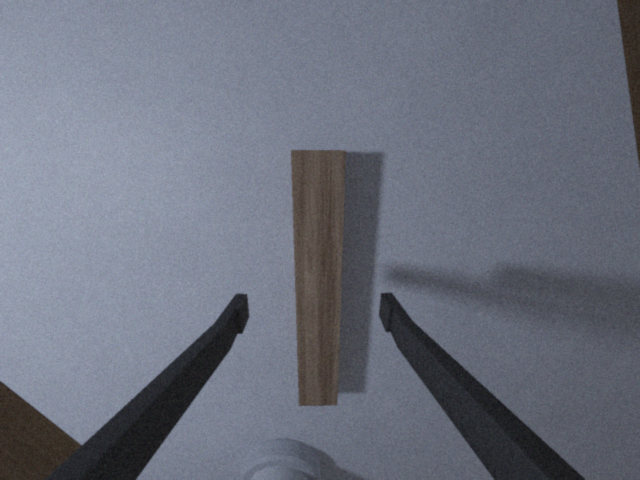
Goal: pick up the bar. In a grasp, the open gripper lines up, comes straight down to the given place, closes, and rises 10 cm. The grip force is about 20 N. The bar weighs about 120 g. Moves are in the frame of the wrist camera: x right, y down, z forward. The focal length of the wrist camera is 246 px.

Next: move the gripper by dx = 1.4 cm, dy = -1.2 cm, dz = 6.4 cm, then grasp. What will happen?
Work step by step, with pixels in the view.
Open fingertips: (289, 268) and (378, 268)
Their height above the table: 1.4 cm
Way in: clear.
The fingers overlap it by 1.0 cm from their tips.
Width at the pads: 3.6 cm
Once gripped, the pads press on it head-on.
Weight: about 120 g
Center of mass: (318, 292), 2.3 cm horizontally from the middle of where it's gripped
The pads can hold that.
Answer: It's held firmly, and lifts cleanly.

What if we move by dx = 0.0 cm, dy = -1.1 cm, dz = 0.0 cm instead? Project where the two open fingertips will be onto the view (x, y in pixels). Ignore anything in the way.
(248, 284) and (379, 283)

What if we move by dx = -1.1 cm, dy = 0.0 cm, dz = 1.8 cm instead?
(239, 297) and (355, 296)
